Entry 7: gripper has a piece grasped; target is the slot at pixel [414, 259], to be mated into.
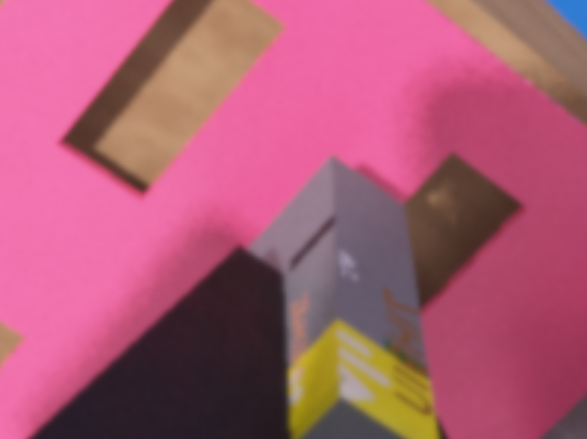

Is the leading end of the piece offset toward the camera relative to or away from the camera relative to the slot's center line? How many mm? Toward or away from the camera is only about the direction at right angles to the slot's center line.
7 mm toward
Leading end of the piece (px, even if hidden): (293, 258)
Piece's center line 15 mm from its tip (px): (292, 333)
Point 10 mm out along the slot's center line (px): (420, 304)
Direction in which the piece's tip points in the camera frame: [-0.03, -0.41, 0.91]
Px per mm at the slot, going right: 8.3
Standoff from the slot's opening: 10 mm
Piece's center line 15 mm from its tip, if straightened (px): (292, 333)
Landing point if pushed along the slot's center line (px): (295, 215)
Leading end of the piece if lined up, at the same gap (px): (420, 304)
